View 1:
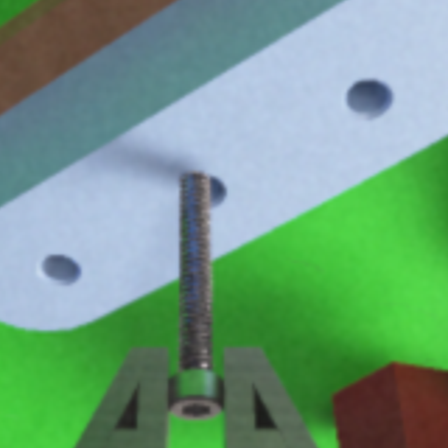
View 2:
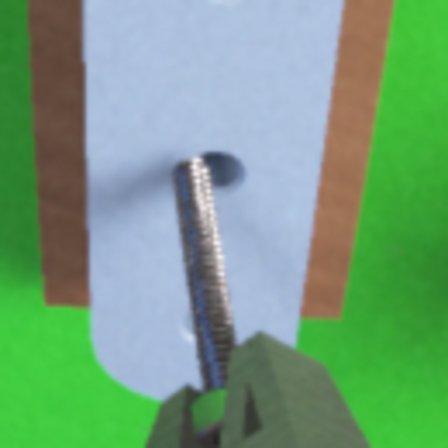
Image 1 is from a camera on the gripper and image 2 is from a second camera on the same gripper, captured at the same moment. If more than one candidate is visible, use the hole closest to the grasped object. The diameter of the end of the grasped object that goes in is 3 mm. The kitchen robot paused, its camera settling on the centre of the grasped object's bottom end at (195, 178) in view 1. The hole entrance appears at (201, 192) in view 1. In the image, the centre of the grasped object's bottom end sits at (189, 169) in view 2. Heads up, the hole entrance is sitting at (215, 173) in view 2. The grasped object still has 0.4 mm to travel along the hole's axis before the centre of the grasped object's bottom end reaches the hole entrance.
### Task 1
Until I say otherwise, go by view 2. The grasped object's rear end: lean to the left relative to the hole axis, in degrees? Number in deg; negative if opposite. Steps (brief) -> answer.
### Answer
Tip at (189, 169)
20 mm back along its center line: (222, 385)
If it were straight, that would be at (180, 368)
The difference has a component of 43.0 px to the right
At about 14.8 px/mm, that's 43.0 / 14.8 = 2.9 mm
Its rear end leans asin(2.9 / 20) = 8° that way, so its tip points to the left
Final answer: -8
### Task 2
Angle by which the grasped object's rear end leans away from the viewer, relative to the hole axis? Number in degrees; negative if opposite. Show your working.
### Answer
Tip at (189, 169)
20 mm back along its center line: (222, 385)
If it were straight, that would be at (180, 368)
The difference has a component of 19.5 px away from the viewer
At about 9.06 px/mm, that's 19.5 / 9.06 = 2.2 mm
Its rear end leans asin(2.2 / 20) = 6° that way, so its tip points toward the viewer
Final answer: 6
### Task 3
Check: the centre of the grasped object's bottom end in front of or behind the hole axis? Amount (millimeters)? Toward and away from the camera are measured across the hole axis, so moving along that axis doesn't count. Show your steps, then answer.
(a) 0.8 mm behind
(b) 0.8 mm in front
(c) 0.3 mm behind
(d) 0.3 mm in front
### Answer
View 2: tip at (189, 169), hole at (215, 173)
View 1: tip at (195, 178), hole at (201, 192)
Let g be the gap along the axis, d the offset away from view 2's camera, and s the offset to the right in view 2
s ≈ -2.0 mm
In view 2 it looks -0.3 mm out along the axis: 0.67 g + 0.74 d + 0.01 s = -0.3
In view 1 it looks -0.6 mm across the axis (right is positive): -0.8 d + 0.61 s = -0.6
Solving: g = 0.4 mm, d = -0.8 mm
Final answer: b
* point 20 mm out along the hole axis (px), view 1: (202, 353)
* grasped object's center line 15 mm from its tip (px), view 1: (195, 314)
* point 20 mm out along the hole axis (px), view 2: (210, 372)
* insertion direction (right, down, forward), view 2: [0.00, -0.59, 0.81]
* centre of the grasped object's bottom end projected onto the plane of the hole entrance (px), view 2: (189, 166)
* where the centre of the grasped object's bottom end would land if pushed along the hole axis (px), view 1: (195, 176)
